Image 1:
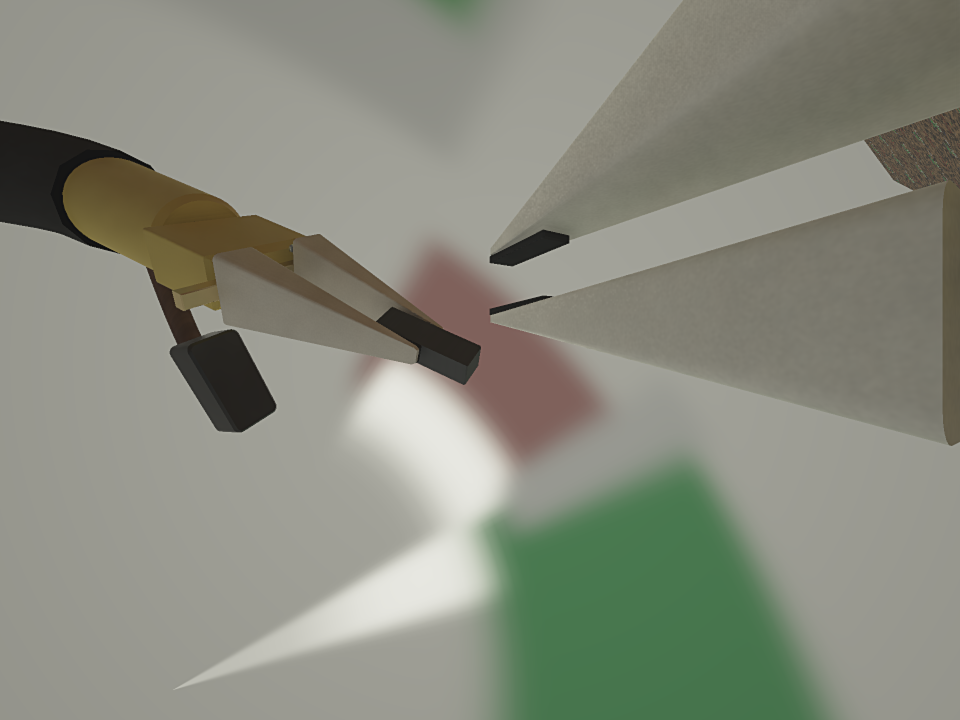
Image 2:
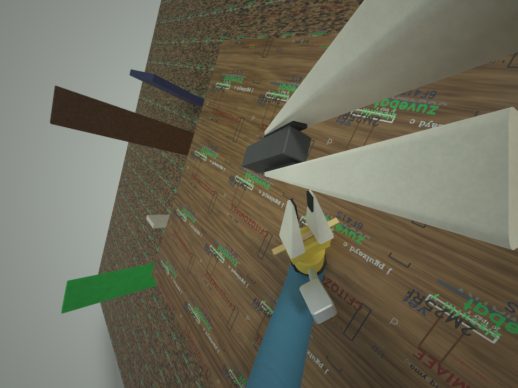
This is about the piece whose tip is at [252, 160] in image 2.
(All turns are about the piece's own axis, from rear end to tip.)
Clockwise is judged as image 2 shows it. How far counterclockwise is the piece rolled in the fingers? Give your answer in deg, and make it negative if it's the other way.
-17
